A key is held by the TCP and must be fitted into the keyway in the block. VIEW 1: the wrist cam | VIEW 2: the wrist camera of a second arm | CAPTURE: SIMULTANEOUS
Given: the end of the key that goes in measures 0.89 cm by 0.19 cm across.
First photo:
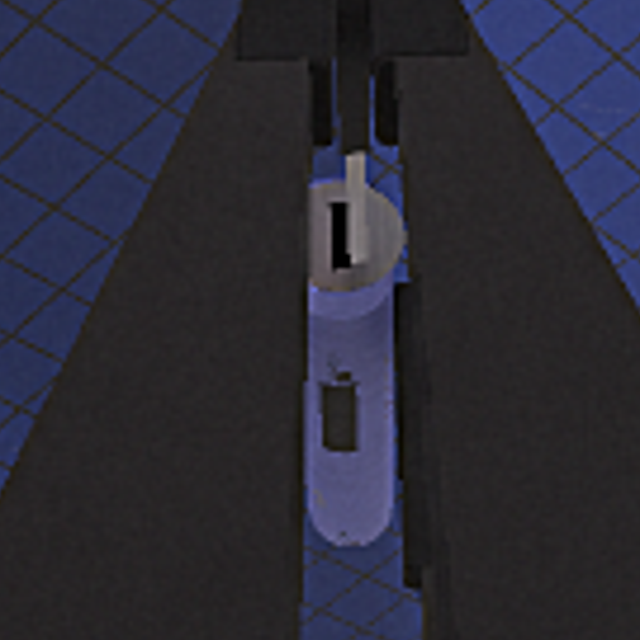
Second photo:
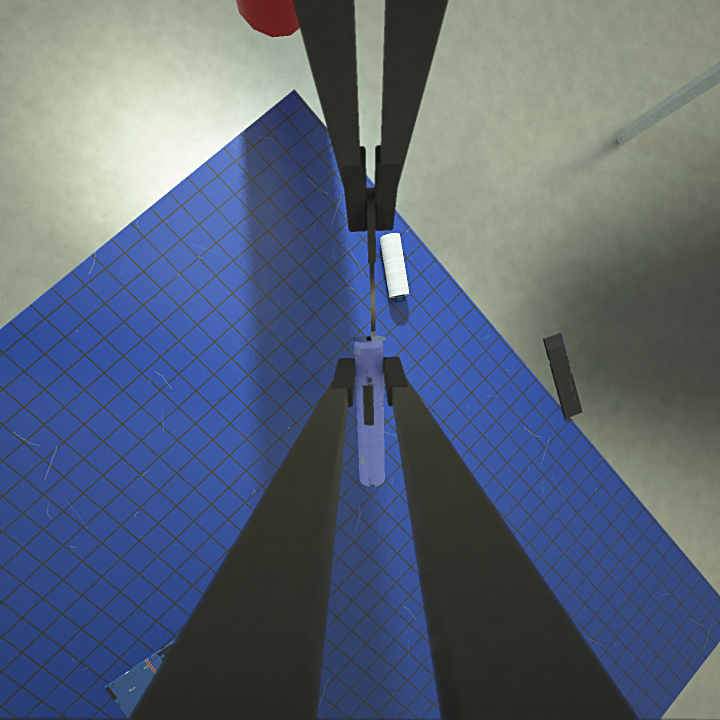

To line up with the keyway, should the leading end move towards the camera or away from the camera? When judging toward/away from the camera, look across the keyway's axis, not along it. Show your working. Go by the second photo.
The second photo: leading end at (373, 336), keyway at (368, 338)
The first photo: leading end at (357, 242), keyway at (340, 235)
Let g be the gap along the axis, d the offset away from the second photo's camera, and s the offset to the right in the second photo
s ≈ 2.0 mm
In the second photo it looks 1.1 mm out along the axis: 0.98 g + 0.21 d = 1.1
In the first photo it looks -0.9 mm out along the axis: 0.53 g + 0.85 d - 0.02 s = -0.9
Solving: g = 1.5 mm, d = -2.0 mm
=> Away
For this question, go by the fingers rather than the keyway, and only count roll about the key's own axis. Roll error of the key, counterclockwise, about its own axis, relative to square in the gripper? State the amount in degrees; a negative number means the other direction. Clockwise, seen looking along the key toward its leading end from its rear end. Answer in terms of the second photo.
0
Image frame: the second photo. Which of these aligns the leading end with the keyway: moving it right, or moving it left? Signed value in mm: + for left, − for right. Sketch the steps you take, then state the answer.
Leading end at (373, 336), keyway at (368, 338)
Gap along the axis ≈ 1.6 mm
Pushed straight in, it lands at (373, 339)
Its miss has a component of 4.6 px right
Scale that way ≈ 2.29 px/mm
Offset = 4.6 / 2.29 = 2.0 mm
=> +2.0
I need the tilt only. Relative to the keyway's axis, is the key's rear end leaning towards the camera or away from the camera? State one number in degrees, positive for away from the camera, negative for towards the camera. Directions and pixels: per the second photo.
0
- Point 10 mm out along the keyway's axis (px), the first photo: (338, 187)
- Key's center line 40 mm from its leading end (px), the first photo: (351, 20)
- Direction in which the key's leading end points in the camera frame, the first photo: [0.05, 0.66, 0.75]
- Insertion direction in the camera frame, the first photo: [0.05, 0.66, 0.75]
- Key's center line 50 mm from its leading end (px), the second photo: (370, 211)
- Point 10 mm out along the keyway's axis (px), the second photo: (368, 316)
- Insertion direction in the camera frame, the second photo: [0.03, 0.96, 0.27]
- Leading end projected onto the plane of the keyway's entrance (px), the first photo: (358, 249)
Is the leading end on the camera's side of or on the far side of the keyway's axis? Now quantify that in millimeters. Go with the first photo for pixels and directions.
Camera's side, 2.0 mm
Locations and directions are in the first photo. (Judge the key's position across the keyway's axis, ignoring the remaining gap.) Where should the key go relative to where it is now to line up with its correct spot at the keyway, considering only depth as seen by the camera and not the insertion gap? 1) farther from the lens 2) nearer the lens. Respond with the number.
1
